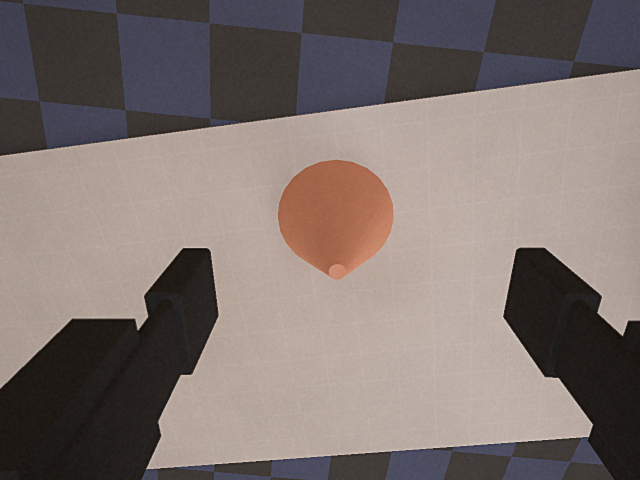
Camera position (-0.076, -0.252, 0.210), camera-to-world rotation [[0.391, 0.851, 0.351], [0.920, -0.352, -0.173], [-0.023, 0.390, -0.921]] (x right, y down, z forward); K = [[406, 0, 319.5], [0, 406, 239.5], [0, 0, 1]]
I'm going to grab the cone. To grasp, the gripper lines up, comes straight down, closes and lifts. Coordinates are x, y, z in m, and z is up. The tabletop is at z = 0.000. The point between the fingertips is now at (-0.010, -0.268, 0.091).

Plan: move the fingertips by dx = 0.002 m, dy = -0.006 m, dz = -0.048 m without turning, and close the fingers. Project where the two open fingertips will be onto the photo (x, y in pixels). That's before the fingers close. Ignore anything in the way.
(233, 239) and (452, 239)

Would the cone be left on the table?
No

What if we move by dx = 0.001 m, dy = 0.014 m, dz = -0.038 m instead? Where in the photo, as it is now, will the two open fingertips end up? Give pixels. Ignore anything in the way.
(270, 229) and (506, 229)

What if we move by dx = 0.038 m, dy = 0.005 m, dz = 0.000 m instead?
(275, 362) and (544, 364)

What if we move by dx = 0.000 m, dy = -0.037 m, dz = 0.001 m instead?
(122, 320) and (401, 321)

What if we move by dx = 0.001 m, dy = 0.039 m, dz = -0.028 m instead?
(324, 216) and (581, 216)
